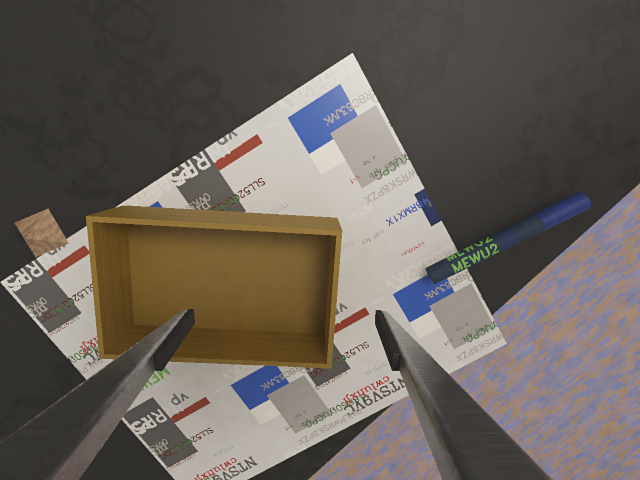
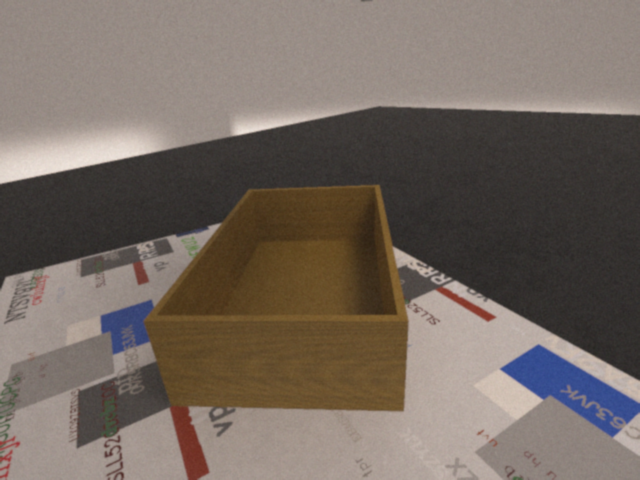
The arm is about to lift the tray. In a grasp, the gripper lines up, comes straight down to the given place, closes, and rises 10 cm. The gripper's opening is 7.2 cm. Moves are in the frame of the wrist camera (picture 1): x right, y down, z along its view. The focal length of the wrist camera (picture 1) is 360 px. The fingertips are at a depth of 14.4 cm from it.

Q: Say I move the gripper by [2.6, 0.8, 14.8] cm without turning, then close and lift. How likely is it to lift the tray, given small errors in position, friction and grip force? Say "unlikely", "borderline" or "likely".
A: likely
